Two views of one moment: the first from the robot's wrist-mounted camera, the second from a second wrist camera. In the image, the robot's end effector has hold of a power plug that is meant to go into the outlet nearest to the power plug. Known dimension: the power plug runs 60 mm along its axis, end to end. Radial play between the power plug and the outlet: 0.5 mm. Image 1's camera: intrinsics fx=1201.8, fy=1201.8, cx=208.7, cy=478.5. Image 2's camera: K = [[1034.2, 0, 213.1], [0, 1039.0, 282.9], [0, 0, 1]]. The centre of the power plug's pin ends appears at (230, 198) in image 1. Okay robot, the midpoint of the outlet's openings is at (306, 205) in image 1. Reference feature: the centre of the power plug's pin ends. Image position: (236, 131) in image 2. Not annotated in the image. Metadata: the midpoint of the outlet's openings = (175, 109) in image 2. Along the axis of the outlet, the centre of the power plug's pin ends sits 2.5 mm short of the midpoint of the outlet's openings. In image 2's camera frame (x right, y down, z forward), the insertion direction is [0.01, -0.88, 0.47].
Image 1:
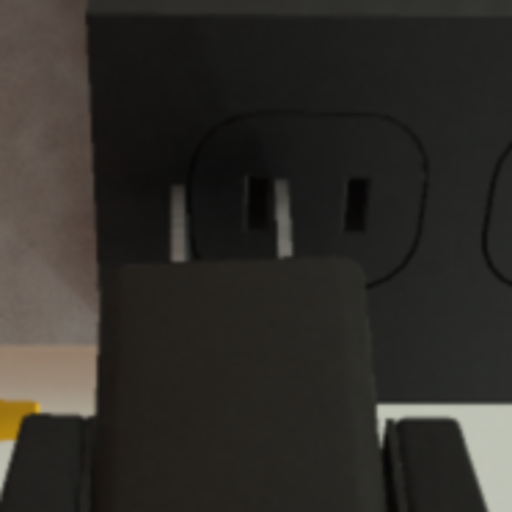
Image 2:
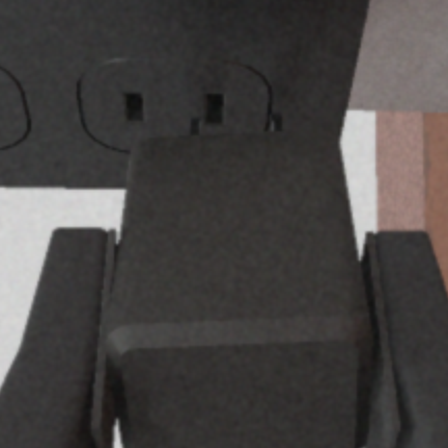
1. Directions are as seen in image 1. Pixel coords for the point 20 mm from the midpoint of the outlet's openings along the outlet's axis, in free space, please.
(319, 280)
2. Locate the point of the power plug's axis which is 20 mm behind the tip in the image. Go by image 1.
(234, 326)
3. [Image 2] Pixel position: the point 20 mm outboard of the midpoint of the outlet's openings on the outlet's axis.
(171, 218)
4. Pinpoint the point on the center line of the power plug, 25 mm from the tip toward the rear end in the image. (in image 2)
(238, 224)
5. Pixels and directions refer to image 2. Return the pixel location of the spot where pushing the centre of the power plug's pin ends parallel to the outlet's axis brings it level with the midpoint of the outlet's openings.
(236, 118)
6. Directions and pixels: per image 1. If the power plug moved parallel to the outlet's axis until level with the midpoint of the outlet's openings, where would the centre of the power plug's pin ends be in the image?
(230, 189)
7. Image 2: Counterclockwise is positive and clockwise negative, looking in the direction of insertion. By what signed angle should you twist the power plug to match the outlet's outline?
-5°
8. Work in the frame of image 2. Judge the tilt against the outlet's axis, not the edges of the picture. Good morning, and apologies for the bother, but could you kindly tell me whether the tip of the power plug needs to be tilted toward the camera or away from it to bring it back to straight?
Toward
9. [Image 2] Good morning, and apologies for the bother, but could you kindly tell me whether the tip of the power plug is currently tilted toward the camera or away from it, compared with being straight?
Away
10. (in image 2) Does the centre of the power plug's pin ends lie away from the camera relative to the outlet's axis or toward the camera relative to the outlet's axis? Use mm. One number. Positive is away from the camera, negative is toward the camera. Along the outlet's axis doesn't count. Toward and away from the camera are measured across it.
2.1
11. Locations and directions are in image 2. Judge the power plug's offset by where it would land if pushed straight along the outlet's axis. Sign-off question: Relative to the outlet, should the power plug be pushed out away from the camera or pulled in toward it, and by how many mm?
In toward the camera, 2.1 mm
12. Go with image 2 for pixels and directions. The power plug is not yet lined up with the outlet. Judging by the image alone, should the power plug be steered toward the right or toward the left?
Toward the left
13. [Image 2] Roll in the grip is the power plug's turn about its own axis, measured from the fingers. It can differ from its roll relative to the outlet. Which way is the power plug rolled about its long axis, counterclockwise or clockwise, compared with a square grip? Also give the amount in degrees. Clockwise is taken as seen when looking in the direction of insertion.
counterclockwise, 4 degrees
